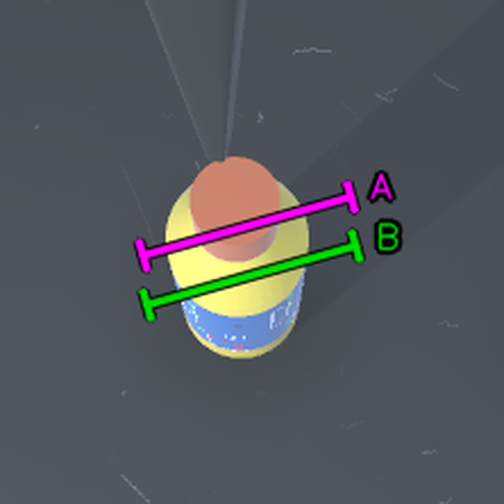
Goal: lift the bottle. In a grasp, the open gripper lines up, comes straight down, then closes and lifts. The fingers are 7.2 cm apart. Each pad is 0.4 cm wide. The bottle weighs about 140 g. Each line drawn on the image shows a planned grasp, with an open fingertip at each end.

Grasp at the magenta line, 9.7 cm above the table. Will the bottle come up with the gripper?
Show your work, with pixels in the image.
Open fingertips: [143, 255] and [351, 197]
Way in: clear.
The fingers overlap it by 2.7 cm from their tips.
Width at the pads: 3.5 cm
Once gripped, the pads press on it about 30° from head-on.
Weight: about 140 g
Center of mass: [239, 265], 0.0 cm horizontally from the middle of where it's gripped
The pads can hold that.
Answer: Yes
